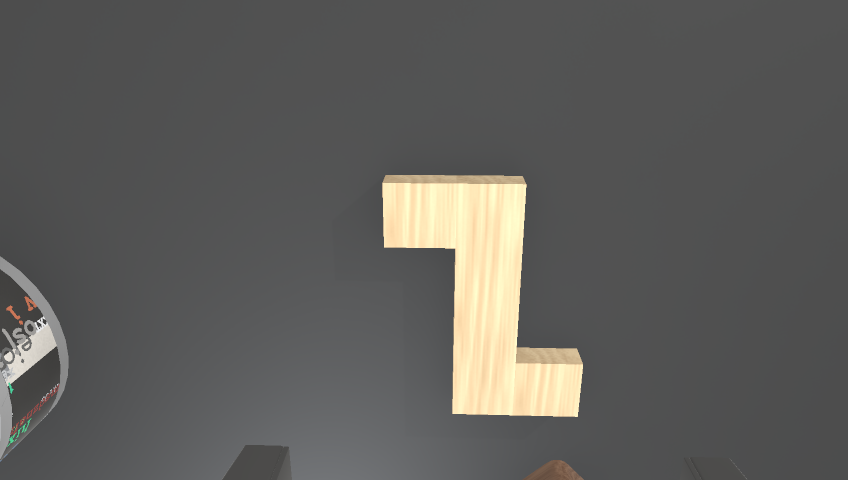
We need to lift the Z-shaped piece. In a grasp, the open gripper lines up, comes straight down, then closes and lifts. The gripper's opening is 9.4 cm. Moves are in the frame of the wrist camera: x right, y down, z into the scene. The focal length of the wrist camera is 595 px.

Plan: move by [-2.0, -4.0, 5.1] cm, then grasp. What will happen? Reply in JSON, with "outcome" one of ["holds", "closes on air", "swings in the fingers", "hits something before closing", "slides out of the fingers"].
{"outcome": "holds"}

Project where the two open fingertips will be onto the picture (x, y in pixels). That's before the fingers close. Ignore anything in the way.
[263, 288] and [549, 293]
